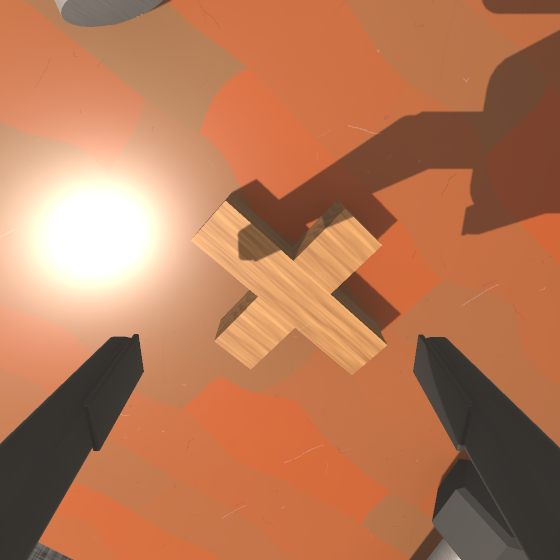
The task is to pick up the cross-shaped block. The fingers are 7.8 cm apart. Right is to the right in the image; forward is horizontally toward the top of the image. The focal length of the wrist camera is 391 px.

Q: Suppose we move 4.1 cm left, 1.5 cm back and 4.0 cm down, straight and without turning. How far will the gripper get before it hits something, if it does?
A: All the way

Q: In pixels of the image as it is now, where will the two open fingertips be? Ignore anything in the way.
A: (75, 331) and (273, 331)
